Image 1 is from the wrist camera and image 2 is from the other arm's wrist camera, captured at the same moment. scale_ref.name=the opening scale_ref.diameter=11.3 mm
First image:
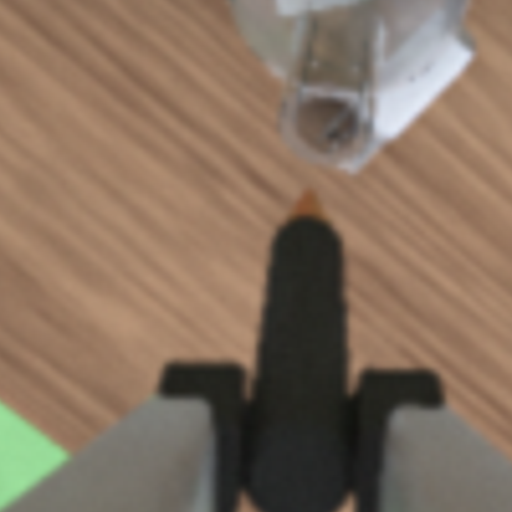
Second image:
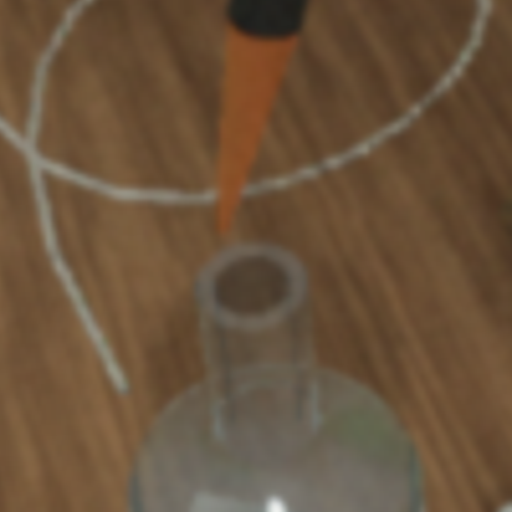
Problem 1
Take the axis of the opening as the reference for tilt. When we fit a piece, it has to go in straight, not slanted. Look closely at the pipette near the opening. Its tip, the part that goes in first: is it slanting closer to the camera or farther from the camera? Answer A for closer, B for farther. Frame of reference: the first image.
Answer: B
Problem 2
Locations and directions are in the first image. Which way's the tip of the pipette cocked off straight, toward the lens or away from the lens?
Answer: Away
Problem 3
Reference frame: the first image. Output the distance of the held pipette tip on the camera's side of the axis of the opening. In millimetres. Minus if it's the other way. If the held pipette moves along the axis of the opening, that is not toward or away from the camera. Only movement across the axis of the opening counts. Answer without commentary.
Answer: -4
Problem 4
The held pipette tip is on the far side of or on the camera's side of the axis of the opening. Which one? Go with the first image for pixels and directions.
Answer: far side
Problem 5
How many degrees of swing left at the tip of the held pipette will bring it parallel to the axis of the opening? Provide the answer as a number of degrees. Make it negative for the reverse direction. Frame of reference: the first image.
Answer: -2
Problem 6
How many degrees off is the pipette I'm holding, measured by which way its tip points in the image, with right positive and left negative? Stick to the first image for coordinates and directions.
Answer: -2°
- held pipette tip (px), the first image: [309, 193]
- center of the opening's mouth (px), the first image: [325, 125]
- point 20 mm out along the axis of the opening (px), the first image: [315, 190]
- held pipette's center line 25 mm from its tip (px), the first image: [307, 233]
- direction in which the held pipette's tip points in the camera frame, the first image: [0.01, -0.28, 0.96]
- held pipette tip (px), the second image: [220, 229]
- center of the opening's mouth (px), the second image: [251, 285]
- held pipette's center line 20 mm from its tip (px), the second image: [245, 108]
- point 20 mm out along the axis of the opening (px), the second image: [241, 194]
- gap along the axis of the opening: 16 mm
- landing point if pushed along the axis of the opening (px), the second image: [229, 299]
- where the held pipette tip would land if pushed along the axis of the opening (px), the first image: [317, 143]
